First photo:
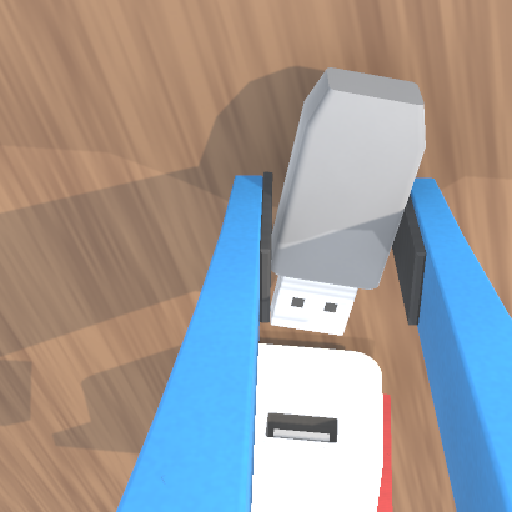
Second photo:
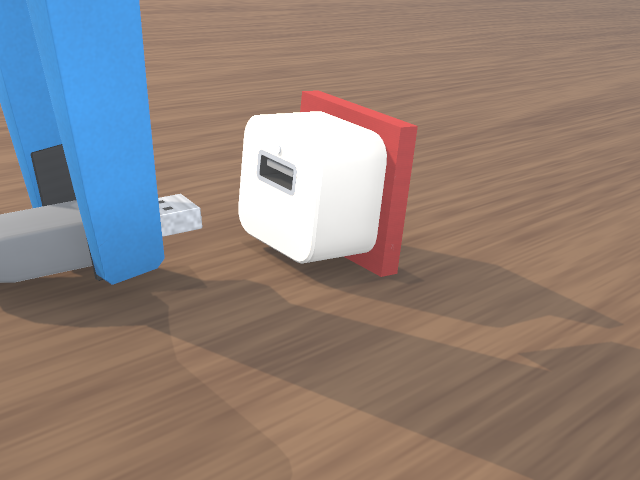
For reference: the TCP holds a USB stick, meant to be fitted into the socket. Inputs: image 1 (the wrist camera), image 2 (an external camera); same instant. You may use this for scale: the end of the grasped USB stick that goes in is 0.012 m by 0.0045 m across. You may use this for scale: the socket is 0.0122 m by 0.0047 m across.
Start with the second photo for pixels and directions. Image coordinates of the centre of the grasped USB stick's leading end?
[192, 210]
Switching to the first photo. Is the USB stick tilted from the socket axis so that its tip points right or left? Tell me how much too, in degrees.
11.4° left
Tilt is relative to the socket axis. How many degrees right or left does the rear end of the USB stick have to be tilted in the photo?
11.4° left.
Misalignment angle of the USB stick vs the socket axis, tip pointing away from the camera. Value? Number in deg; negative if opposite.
-8.3
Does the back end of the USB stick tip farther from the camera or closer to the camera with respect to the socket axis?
farther
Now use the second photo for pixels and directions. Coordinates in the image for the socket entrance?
[276, 172]
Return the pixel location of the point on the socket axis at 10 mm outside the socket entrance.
[237, 176]
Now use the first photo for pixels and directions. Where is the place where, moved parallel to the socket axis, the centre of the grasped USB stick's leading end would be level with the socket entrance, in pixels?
[304, 395]
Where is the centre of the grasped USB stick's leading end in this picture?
[306, 321]
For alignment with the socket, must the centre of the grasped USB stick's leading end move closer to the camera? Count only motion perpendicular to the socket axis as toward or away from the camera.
yes
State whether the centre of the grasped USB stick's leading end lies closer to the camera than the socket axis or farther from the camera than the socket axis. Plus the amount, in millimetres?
6 mm farther
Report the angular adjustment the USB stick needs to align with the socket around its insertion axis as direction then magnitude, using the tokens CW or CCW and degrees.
CW 5.0
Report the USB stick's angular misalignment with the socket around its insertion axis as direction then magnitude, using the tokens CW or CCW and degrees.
CCW 5.0
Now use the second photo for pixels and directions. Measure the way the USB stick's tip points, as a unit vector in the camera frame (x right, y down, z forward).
[0.90, -0.20, 0.39]
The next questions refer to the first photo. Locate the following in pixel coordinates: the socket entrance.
[302, 427]
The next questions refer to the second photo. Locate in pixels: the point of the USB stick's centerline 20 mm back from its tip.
[95, 229]
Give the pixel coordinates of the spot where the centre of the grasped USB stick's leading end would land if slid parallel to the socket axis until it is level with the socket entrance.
[273, 200]
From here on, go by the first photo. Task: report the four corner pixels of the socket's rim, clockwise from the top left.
[268, 412], [338, 418], [337, 443], [265, 436]
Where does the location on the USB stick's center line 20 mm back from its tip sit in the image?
[334, 224]
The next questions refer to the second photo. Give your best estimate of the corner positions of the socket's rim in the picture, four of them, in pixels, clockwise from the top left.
[261, 154], [293, 169], [291, 191], [259, 175]
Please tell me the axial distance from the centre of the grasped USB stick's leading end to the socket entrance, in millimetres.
20
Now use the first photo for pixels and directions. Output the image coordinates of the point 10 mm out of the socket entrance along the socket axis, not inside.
[302, 393]
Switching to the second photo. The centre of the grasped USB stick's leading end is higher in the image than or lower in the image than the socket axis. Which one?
lower
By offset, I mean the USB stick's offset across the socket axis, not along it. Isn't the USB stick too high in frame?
No
